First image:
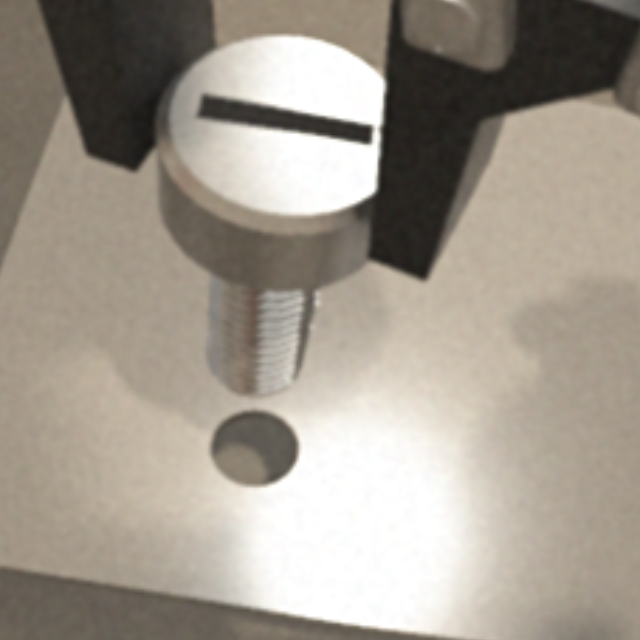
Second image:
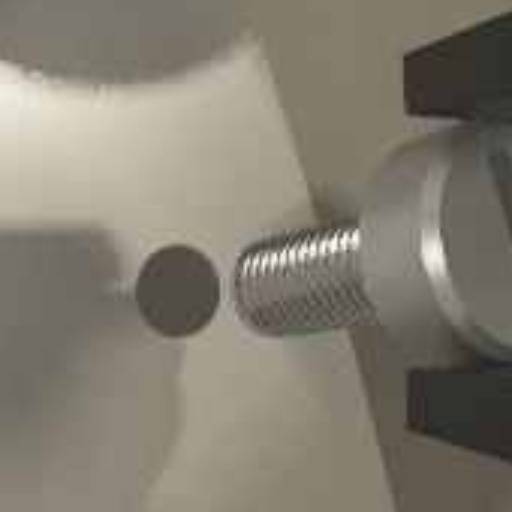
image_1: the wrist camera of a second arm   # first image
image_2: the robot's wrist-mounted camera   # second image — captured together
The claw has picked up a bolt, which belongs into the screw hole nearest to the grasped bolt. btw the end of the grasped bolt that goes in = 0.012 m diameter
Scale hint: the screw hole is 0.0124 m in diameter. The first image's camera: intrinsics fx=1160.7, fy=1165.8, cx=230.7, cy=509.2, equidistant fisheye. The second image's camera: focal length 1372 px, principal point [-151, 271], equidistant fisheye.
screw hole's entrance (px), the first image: [255, 448]
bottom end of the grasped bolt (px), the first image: [254, 355]
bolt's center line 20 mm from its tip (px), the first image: [267, 264]
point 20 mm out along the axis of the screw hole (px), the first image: [258, 364]
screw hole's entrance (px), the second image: [178, 291]
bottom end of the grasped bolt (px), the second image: [270, 288]
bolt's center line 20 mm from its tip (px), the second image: [372, 267]
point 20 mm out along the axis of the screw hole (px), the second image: [247, 289]
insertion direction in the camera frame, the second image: [-0.18, 0.03, 0.98]
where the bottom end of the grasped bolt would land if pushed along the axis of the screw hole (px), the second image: [187, 291]
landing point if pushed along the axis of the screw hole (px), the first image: [251, 455]
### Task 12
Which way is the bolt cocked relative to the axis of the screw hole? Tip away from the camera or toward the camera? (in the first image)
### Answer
away
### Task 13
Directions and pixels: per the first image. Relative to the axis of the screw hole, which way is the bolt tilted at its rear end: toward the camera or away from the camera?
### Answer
toward
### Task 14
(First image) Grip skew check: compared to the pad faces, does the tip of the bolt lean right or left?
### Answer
left
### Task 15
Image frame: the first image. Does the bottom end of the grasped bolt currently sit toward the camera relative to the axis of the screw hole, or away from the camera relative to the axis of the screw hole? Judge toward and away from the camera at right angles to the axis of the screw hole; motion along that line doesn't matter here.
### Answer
toward
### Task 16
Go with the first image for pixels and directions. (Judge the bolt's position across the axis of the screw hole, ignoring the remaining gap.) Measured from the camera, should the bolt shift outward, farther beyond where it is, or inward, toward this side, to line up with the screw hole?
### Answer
Outward
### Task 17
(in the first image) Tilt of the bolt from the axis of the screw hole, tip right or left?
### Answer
left
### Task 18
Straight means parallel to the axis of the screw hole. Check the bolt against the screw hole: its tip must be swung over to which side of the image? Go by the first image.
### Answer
Right
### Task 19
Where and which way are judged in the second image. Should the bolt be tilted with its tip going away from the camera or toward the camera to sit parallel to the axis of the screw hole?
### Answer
away
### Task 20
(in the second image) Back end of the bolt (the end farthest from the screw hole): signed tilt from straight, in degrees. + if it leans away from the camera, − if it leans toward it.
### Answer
5°
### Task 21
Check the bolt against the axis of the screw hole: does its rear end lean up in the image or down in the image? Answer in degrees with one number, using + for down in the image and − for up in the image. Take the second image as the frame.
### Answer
-5
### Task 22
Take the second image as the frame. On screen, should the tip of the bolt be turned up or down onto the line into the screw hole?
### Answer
up
